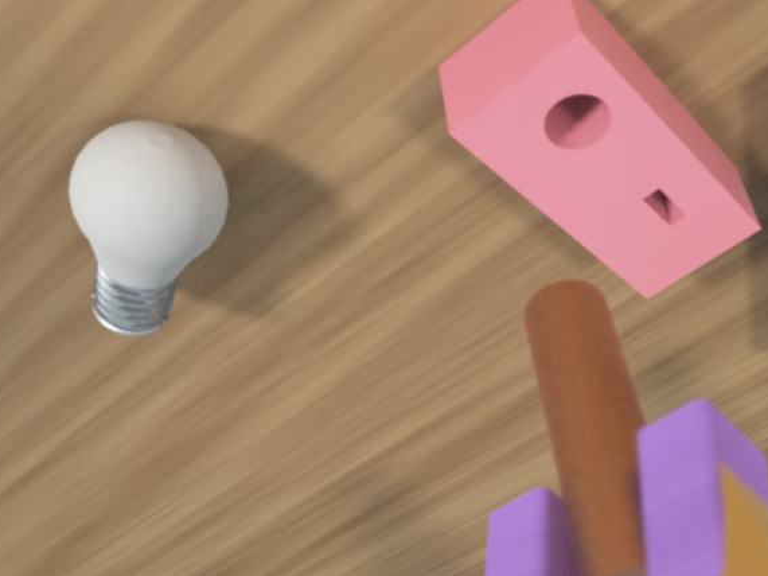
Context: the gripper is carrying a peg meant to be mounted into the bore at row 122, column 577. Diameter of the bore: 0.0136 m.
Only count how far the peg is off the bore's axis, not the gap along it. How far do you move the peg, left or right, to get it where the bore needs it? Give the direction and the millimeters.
10.2 mm right
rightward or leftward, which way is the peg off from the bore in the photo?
leftward
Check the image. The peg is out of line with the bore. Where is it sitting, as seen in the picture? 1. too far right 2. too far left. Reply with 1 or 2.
2
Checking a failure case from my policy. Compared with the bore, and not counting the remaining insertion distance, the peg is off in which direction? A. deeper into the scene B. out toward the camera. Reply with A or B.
B
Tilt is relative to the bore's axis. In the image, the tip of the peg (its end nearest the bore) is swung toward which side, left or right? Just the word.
left
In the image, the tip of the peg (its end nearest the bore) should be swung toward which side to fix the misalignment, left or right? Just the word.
right
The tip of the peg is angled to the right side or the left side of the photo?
It is angled to the left side.
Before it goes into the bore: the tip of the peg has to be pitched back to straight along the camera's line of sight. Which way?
Toward the lens
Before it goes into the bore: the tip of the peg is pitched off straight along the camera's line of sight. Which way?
Away from the lens
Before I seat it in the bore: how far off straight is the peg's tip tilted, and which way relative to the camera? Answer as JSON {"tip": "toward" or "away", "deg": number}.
{"tip": "away", "deg": 9.5}
